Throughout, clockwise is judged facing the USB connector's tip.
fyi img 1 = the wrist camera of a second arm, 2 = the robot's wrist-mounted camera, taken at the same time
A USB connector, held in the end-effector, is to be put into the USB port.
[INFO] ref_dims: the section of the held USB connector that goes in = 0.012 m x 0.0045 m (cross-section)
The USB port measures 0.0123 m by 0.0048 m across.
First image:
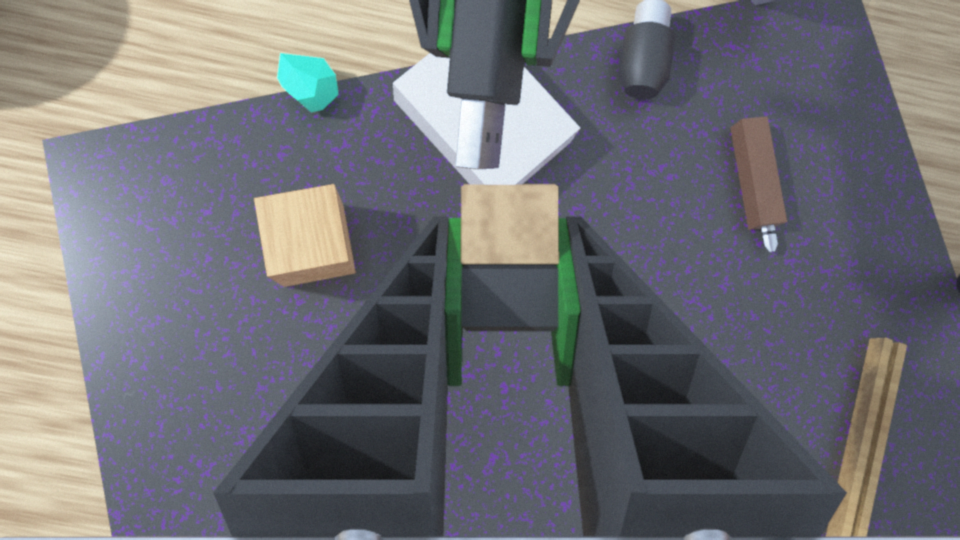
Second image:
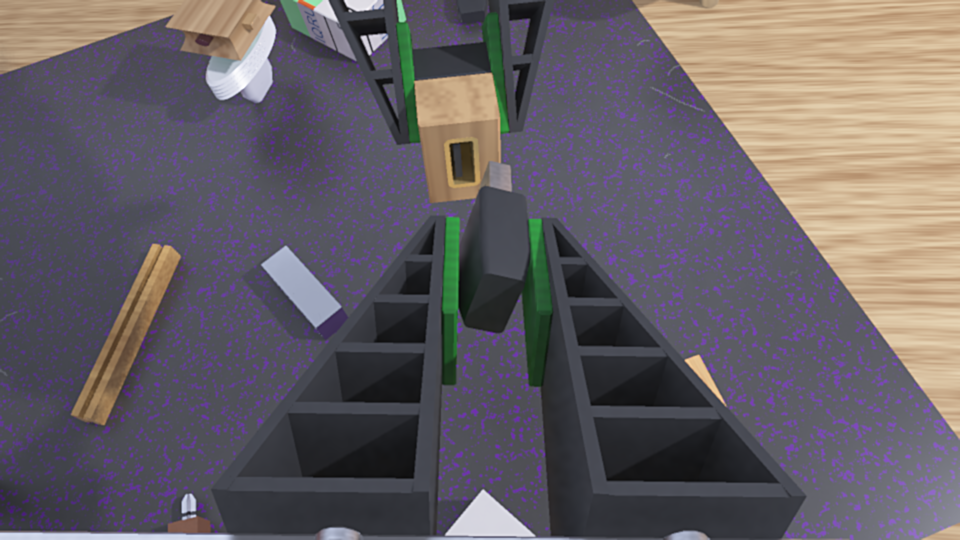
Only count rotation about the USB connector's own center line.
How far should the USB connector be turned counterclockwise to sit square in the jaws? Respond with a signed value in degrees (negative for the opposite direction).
-15
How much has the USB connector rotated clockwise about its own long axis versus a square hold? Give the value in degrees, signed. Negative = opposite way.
-15
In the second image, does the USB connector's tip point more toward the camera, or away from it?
Away
